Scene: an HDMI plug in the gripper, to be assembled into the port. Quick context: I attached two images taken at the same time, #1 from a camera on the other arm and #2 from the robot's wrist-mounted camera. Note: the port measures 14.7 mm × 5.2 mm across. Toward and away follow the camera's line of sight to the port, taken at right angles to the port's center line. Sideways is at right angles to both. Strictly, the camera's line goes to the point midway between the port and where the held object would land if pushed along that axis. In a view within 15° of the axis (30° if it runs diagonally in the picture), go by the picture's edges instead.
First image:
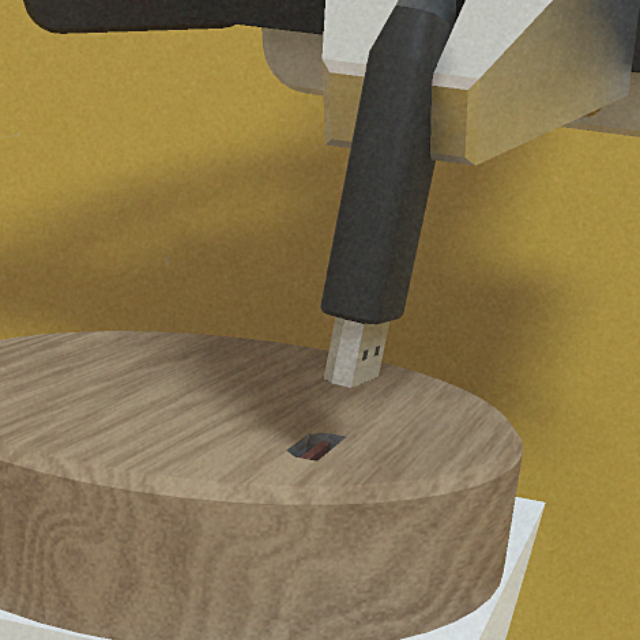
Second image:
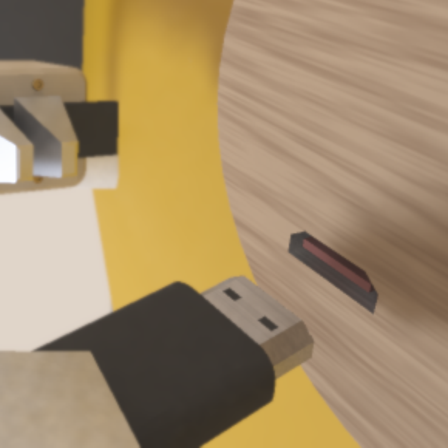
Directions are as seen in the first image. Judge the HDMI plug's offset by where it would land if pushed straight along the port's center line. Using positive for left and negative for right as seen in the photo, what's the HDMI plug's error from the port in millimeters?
-3.7 mm
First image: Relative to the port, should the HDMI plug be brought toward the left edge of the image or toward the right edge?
It should be brought toward the left edge.
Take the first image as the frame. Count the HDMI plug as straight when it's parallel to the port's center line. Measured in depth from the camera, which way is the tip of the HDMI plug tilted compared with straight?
Toward the camera
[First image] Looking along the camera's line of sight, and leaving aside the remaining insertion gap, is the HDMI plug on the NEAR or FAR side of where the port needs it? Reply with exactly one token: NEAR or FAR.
NEAR
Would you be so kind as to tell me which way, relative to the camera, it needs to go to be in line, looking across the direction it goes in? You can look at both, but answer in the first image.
Away from the camera
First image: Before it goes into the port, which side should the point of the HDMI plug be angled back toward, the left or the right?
It should be angled back toward the right.
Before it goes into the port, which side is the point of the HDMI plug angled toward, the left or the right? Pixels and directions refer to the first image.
It's angled toward the left.
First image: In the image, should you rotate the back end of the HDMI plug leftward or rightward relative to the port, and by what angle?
Leftward, 4.9°
